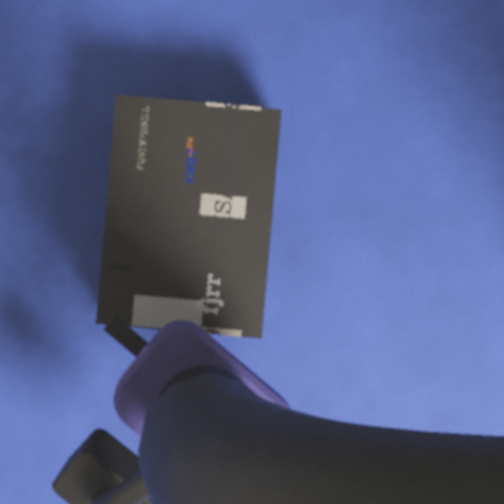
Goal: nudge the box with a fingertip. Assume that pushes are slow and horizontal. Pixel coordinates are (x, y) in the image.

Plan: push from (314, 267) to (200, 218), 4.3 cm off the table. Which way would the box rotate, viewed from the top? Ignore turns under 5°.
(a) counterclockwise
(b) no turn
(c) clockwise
b
